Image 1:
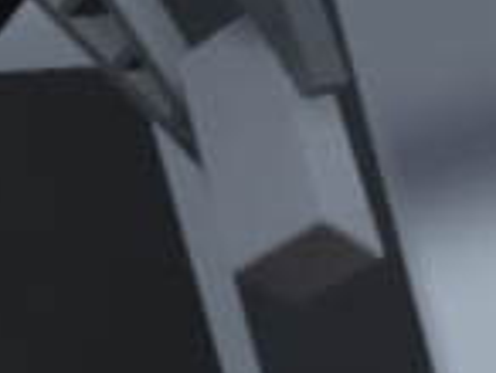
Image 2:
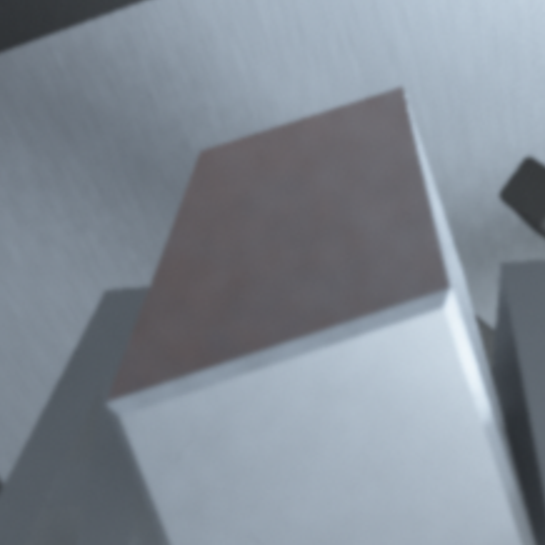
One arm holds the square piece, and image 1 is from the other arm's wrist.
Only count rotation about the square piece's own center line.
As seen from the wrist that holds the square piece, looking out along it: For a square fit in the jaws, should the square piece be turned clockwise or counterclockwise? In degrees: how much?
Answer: Clockwise, 16°
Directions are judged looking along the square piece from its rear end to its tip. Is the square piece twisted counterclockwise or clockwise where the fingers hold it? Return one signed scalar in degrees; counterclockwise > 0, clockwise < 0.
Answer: +16
